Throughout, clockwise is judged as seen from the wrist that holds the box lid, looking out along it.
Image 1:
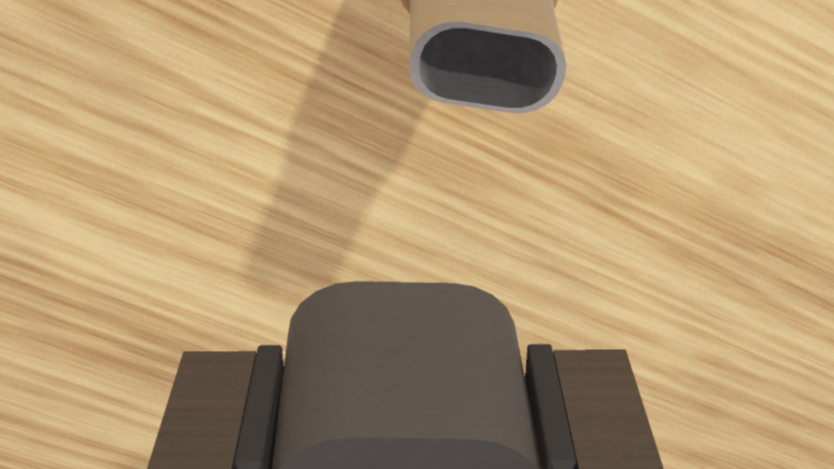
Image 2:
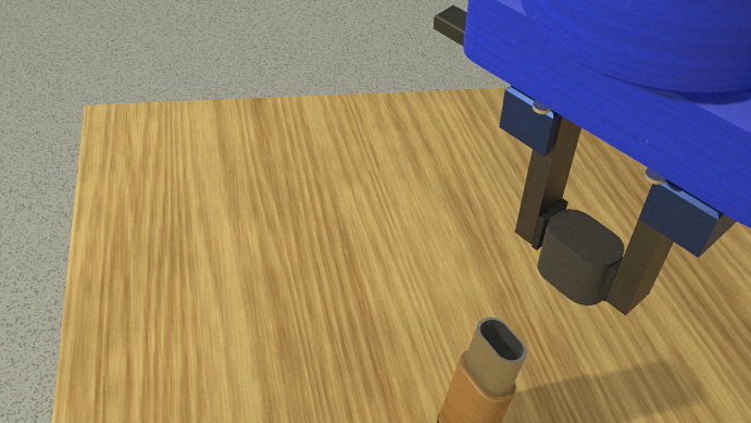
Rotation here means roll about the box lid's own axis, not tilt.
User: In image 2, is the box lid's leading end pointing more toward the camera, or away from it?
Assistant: away

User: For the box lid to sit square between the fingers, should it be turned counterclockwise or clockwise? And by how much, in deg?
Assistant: 3° counterclockwise
